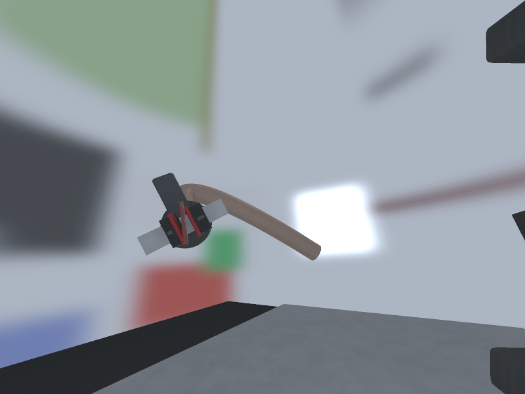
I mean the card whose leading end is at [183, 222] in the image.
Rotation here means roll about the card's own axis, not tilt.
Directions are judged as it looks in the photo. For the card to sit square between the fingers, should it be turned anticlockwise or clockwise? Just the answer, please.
Anticlockwise

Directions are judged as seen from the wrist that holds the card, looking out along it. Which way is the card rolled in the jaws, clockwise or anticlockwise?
Anticlockwise

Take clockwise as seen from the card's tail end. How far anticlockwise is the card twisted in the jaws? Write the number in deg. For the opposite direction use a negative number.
18.6
